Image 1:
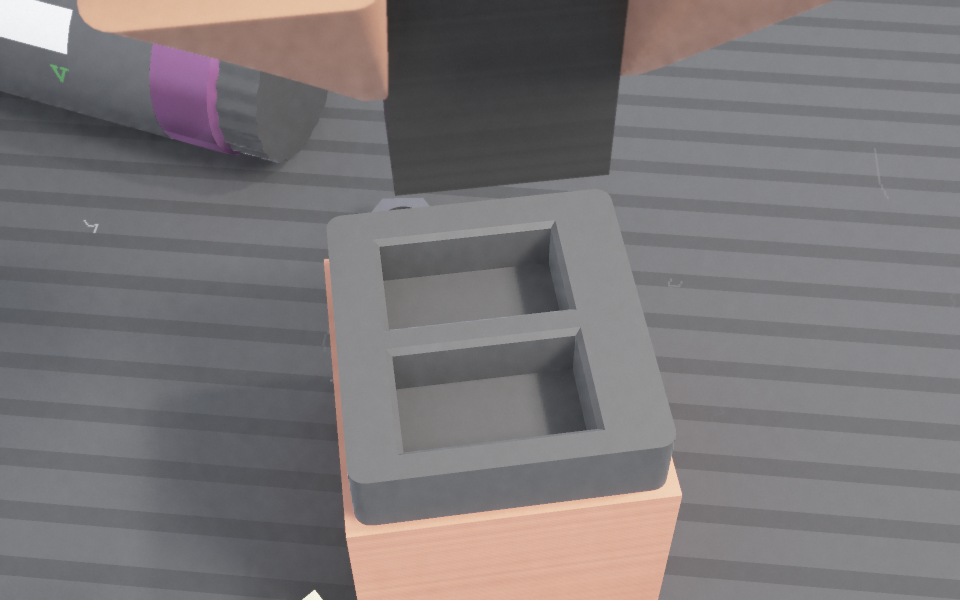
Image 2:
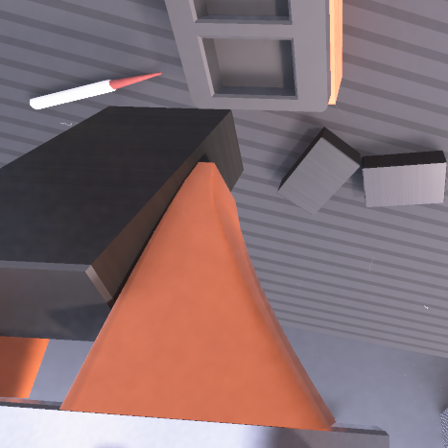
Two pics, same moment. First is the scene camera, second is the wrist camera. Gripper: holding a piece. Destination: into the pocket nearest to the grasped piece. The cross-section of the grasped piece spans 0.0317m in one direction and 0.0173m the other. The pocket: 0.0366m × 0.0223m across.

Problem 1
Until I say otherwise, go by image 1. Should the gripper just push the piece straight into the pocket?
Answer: Yes. It's lined up and straight, so slide it straight in.
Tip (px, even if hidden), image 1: (494, 147)
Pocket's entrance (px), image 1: (492, 388)
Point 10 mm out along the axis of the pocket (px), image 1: (492, 357)
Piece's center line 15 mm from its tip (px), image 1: (495, 70)
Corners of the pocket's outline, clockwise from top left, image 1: (391, 353), (575, 332), (597, 425), (403, 449)
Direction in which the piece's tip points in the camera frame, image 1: [0.00, 0.63, 0.78]
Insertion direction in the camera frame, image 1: [0.00, 0.63, 0.78]
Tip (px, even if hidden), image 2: (181, 138)
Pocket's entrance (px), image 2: (249, 69)
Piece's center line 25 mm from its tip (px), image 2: (128, 189)
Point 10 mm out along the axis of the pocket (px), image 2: (242, 75)
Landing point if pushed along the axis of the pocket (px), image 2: (250, 72)
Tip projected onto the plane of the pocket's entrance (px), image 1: (493, 394)
